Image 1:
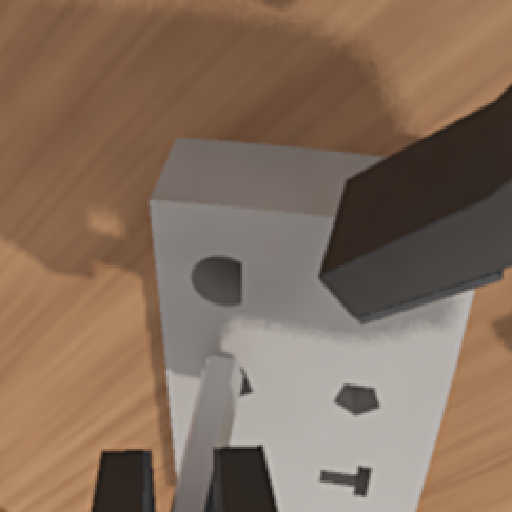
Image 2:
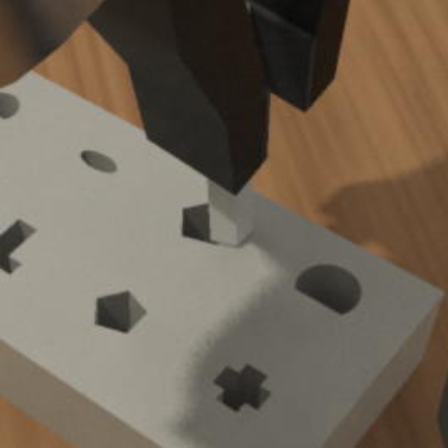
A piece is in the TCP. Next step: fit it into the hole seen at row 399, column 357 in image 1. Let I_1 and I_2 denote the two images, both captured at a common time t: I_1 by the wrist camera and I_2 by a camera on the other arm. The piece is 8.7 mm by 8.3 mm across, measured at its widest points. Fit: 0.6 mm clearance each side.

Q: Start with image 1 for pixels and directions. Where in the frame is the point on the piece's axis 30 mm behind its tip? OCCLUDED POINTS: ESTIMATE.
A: (196, 489)
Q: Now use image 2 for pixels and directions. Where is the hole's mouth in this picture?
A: (119, 311)
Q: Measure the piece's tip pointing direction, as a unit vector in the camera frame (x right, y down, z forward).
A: [0.10, 0.62, 0.78]
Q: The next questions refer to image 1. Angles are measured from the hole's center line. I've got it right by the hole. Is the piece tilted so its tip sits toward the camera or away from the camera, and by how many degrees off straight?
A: Tip toward the camera, 5°
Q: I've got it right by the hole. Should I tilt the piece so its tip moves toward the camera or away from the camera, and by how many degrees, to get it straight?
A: Tip away from the camera, 5°
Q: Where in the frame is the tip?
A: (222, 367)
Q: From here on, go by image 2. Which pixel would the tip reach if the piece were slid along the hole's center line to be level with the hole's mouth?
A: (229, 232)
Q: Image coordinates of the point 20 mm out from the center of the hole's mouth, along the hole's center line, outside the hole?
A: (115, 240)
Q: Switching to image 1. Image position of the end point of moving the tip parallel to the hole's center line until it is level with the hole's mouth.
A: (223, 365)
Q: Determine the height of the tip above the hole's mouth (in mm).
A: 0.5 mm
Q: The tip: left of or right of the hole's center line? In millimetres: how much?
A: left, 29.1 mm
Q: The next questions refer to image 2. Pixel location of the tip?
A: (229, 231)
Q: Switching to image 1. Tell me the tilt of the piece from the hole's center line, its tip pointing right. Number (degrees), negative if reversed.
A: -1
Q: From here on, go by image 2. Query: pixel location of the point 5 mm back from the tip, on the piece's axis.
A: (229, 213)
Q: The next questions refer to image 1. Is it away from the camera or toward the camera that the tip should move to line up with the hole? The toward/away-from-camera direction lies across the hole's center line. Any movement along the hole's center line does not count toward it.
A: away
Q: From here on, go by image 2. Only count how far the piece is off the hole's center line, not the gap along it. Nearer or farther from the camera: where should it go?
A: nearer
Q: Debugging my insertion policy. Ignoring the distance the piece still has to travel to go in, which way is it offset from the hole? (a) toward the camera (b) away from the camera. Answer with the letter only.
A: b
